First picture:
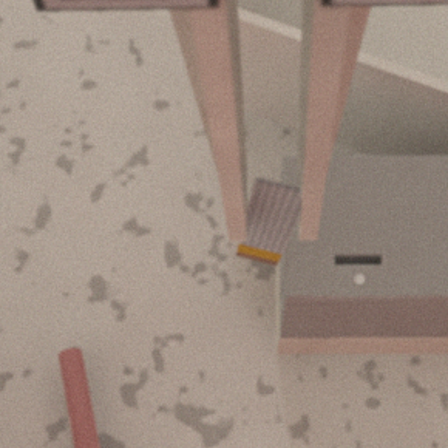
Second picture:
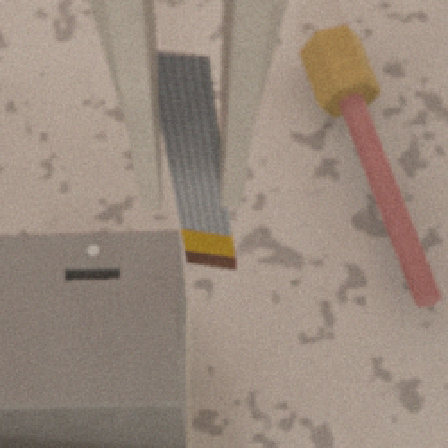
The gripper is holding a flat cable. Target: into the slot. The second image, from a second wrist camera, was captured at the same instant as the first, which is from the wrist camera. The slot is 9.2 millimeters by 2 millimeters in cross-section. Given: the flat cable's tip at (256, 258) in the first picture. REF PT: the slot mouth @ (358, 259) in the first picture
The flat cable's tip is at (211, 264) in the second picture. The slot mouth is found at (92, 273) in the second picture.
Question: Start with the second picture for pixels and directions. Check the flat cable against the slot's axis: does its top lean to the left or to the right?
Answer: Left
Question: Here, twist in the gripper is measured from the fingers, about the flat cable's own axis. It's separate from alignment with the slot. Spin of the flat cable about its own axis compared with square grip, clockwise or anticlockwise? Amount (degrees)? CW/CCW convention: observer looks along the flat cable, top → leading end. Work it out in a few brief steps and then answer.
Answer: Across its leading end, its midline runs from (187, 260) to (236, 267)
Square in the fingers, that would run from (187, 265) to (236, 262)
So it's rolled about 14° clockwise
Answer: Clockwise, 14 degrees
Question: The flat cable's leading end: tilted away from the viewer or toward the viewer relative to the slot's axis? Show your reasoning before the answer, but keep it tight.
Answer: Leading end at (211, 264)
50 mm back along its center line: (178, 56)
If it were straight, that would be at (204, 97)
The difference has a component of 46.7 px away from the viewer
At about 6.57 px/mm, that's 46.7 / 6.57 = 7.1 mm
Its top leans asin(7.1 / 50) = 8° that way, so its leading end points toward the viewer
Answer: Toward
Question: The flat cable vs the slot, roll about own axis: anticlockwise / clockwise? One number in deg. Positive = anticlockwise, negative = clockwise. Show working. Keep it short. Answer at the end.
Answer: Across its leading end, its midline runs from (187, 260) to (236, 267)
Matched to the slot, that would run from (187, 265) to (236, 262)
So it's rolled about 14° clockwise
Answer: -14
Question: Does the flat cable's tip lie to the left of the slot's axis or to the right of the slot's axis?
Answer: Right
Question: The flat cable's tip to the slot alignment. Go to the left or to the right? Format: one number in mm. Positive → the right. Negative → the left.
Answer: -19.8
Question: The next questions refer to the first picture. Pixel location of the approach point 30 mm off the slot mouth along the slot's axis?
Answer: (377, 199)
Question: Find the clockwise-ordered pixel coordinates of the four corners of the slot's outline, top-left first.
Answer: (334, 254), (381, 254), (382, 264), (335, 264)
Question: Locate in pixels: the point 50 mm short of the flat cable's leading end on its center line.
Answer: (282, 186)
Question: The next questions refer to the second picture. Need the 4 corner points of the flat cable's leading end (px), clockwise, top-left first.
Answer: (188, 257), (236, 265), (235, 270), (187, 263)
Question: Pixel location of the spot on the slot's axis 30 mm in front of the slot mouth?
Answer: (68, 187)
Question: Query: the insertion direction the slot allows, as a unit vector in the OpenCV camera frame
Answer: [0.05, 0.47, 0.88]
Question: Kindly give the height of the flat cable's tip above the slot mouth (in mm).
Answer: 1.8 mm
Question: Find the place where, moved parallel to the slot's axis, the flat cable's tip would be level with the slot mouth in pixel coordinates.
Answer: (212, 268)
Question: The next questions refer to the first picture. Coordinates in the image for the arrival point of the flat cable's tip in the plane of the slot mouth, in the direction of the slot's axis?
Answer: (256, 261)
